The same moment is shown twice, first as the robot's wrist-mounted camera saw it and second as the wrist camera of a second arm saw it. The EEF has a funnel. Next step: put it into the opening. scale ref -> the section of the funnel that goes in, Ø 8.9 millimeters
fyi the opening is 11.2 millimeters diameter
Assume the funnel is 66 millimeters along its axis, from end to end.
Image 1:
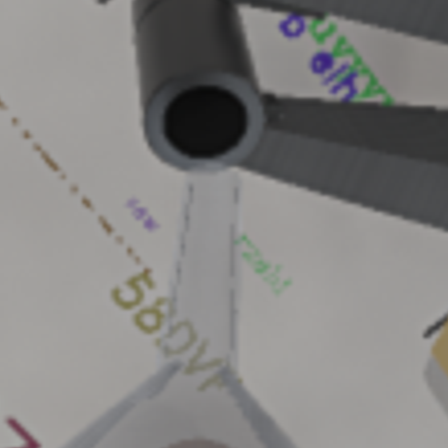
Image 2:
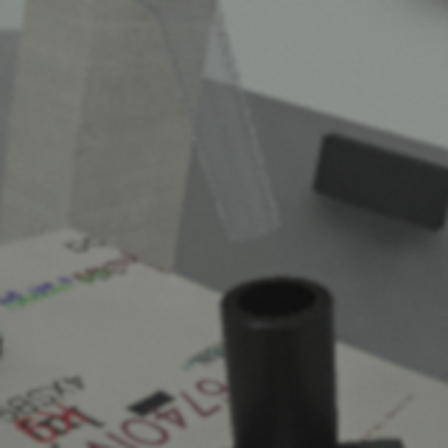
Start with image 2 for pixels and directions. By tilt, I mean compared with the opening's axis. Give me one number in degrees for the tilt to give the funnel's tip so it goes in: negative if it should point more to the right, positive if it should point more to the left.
+13°
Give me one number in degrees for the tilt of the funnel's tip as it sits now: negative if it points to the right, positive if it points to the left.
-13°
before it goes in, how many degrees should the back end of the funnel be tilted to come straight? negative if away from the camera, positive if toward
+5°
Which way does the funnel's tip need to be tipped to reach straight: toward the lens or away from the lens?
Away from the lens, by 5°.
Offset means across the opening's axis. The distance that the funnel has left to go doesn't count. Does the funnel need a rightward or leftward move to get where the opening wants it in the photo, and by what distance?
Rightward, 2 mm
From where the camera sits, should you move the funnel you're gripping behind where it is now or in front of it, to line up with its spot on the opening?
Behind
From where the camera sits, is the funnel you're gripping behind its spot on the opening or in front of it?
In front
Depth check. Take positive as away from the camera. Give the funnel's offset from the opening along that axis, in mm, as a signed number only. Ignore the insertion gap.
-1
